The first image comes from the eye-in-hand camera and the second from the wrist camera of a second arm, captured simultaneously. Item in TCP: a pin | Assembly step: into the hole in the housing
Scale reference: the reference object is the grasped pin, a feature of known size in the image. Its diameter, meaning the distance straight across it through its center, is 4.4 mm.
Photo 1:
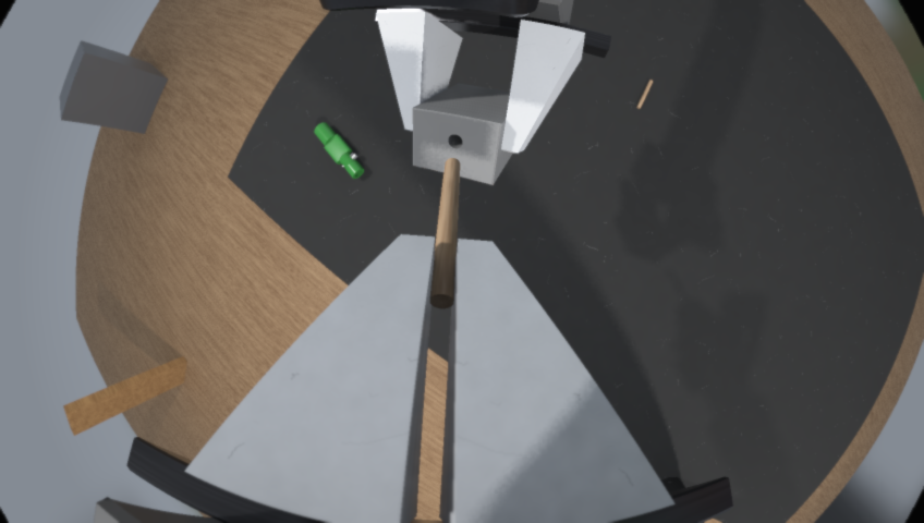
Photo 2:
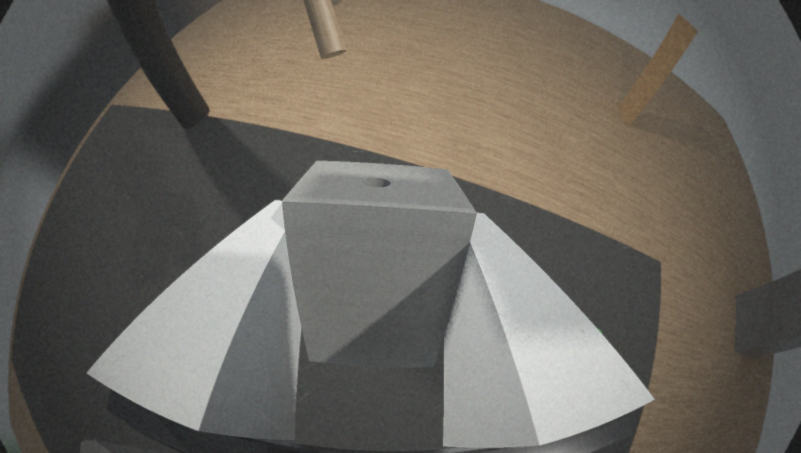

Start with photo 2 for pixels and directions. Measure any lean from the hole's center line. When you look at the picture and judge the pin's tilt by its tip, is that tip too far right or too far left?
The tip is too far right.

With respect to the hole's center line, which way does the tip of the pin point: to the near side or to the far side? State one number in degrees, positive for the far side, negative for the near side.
-4

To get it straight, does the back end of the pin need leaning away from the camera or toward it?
Toward the camera

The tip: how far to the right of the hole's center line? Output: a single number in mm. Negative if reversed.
-8.8

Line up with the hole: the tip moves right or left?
right

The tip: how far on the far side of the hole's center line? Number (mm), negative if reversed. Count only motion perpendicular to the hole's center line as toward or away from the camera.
-2.8
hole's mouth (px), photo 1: (455, 141)
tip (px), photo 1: (452, 164)
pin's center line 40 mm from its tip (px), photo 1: (444, 268)
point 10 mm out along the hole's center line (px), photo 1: (444, 152)
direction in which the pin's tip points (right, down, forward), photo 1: [0.03, -0.74, 0.67]
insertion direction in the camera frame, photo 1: [0.37, -0.65, 0.66]
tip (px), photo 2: (333, 54)
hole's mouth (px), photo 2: (376, 182)
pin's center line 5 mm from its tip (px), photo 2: (325, 28)
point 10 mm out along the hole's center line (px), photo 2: (379, 131)
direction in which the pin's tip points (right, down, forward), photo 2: [0.26, 0.85, 0.46]
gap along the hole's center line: 23.7 mm
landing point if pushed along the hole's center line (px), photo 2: (329, 186)
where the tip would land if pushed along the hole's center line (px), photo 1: (478, 136)
